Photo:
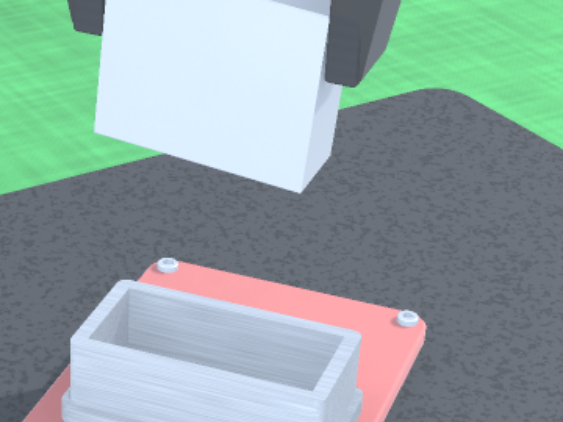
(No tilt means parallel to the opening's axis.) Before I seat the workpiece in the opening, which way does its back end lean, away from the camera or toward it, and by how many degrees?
Toward the camera, by 2 degrees.
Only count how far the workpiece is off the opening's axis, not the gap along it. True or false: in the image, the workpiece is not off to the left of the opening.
False
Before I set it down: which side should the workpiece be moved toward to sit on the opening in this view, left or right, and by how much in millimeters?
Right, 3.7 millimeters
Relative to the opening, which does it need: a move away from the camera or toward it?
toward
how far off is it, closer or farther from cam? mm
farther, 6.4 mm
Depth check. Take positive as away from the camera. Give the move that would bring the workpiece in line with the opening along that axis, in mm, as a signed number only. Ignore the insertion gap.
-6.4
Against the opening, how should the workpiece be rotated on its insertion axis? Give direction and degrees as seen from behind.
Anticlockwise 2°
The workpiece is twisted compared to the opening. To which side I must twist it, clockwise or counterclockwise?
Counterclockwise
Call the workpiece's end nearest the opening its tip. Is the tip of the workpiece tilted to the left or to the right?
The tip is tilted to the left.
